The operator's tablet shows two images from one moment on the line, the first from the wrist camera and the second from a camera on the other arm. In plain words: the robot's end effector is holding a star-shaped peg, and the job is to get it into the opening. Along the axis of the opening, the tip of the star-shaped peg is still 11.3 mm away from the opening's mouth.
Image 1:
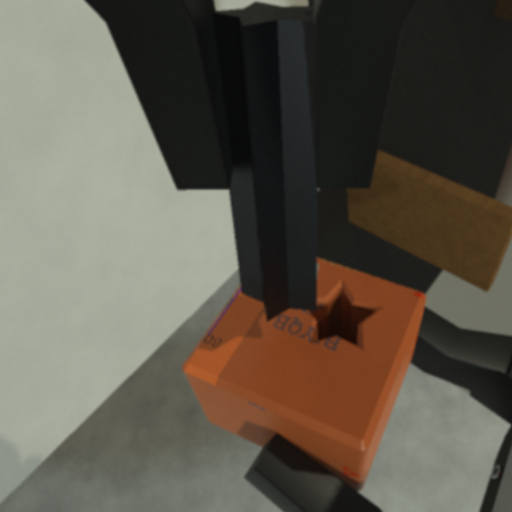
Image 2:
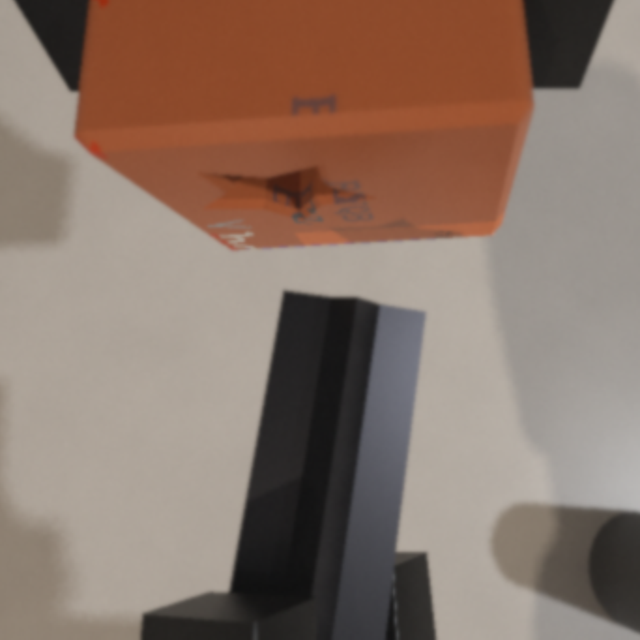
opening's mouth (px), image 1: (338, 315)
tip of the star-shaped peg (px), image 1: (283, 293)
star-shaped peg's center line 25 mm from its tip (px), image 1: (278, 196)
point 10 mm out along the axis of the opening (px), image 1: (338, 290)
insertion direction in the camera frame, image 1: [0.02, 0.66, 0.75]
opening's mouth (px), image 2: (282, 195)
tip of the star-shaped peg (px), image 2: (354, 302)
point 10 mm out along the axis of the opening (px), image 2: (280, 280)
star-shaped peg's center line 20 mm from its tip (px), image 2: (328, 472)
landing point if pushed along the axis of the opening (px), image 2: (352, 215)
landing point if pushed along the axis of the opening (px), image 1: (287, 321)

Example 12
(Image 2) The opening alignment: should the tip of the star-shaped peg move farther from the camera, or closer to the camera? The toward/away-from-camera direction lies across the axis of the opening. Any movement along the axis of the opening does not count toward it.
closer

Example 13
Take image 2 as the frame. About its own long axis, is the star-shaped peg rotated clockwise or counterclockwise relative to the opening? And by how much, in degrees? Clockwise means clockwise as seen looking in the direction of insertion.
25 deg counterclockwise

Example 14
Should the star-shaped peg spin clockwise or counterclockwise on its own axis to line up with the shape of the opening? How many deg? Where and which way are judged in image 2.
25 deg clockwise

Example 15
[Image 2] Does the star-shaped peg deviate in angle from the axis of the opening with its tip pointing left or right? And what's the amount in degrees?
10 deg right

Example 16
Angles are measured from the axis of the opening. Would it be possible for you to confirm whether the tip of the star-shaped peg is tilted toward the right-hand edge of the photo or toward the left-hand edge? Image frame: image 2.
It is tilted toward the right-hand edge.

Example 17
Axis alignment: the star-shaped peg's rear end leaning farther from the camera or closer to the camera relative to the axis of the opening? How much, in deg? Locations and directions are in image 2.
5 deg farther

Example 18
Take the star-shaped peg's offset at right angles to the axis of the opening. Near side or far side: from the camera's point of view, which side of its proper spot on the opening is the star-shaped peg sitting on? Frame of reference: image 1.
Near side

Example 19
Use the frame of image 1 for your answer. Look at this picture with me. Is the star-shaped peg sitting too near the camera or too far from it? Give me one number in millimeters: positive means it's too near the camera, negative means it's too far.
+1.0 mm
